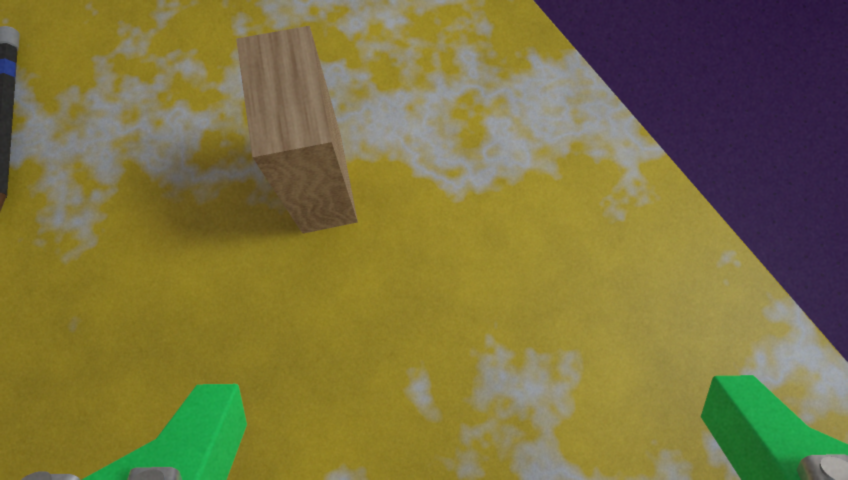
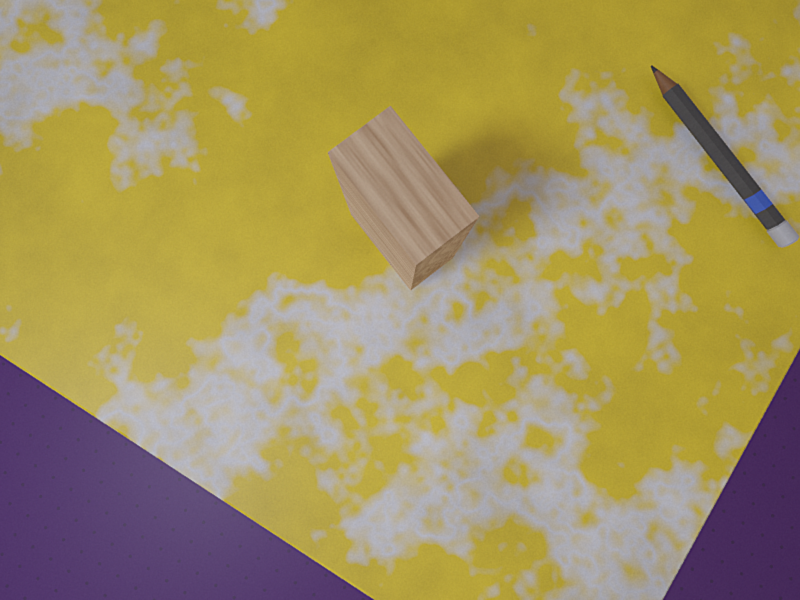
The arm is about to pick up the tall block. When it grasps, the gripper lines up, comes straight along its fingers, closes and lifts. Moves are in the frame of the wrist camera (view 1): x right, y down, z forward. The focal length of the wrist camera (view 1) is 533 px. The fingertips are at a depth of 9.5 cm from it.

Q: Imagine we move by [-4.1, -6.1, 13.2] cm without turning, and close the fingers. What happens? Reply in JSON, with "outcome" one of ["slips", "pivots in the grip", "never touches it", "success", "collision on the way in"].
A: {"outcome": "slips"}

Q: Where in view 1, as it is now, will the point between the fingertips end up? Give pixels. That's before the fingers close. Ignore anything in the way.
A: [350, 163]
